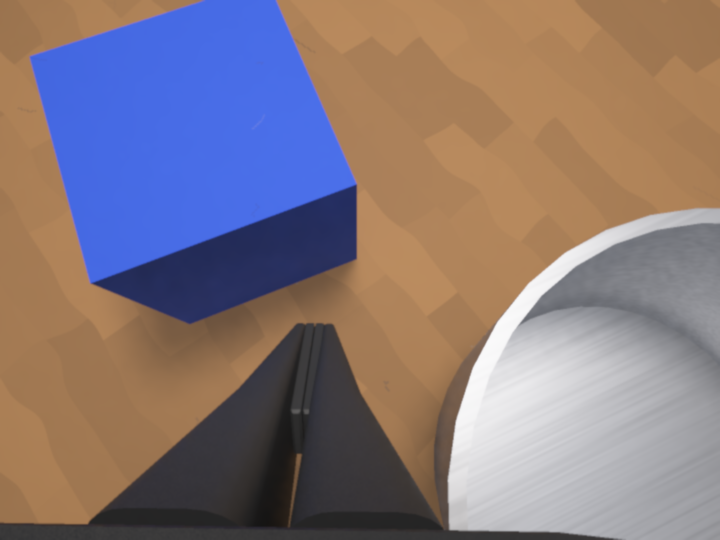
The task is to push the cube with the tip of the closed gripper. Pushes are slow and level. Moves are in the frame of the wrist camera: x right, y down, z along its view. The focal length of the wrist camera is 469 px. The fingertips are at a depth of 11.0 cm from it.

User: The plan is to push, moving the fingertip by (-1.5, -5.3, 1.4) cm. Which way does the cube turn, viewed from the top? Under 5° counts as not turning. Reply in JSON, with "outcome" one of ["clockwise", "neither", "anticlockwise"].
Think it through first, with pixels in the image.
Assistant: The push goes from (316, 342) to (263, 132).
In the image, it goes mostly up.
The center of mass is at (223, 176). Projected to the push's height, it's at (200, 139).
The push's line passes right of the center of mass.
Pushing up, right of the center of mass, turns it counterclockwise.
Answer: {"outcome": "anticlockwise"}

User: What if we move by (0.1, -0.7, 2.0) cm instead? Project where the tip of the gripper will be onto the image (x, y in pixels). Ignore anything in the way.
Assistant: (326, 304)

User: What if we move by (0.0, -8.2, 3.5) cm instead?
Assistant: (326, 60)
